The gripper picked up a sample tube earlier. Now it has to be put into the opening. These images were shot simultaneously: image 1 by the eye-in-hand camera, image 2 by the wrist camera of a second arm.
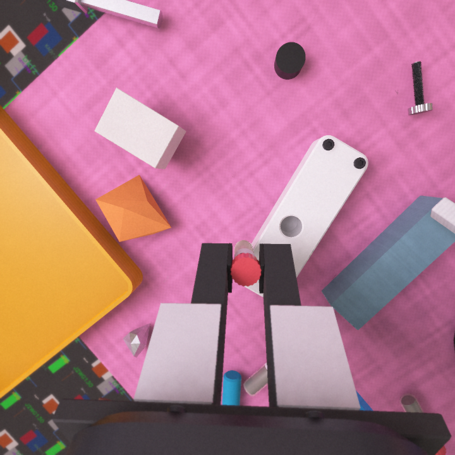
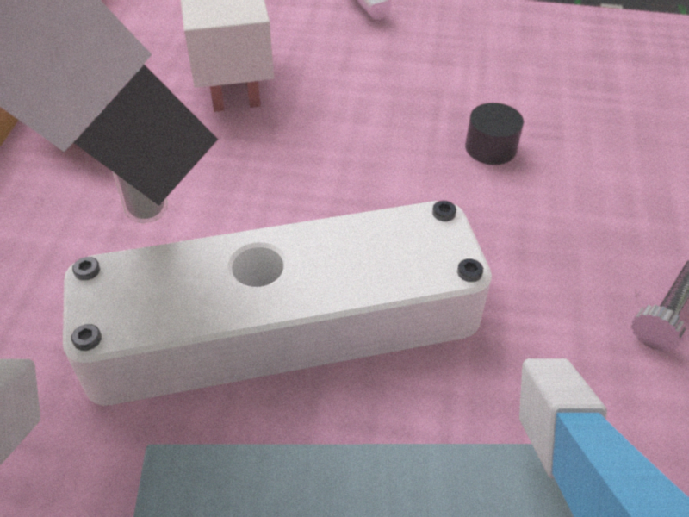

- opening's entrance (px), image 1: [291, 226]
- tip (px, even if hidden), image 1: [243, 248]
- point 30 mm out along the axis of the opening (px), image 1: [300, 237]
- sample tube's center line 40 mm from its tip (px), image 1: [245, 270]
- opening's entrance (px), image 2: [257, 264]
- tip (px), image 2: [146, 208]
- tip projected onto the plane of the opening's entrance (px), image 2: [151, 226]
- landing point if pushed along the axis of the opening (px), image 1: [243, 246]

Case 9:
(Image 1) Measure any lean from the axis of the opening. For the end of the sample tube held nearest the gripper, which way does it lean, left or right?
right

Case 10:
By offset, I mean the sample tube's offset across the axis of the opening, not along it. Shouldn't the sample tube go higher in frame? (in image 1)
Yes

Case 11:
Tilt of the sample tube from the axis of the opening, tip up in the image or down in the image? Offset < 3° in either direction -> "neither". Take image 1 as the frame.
neither
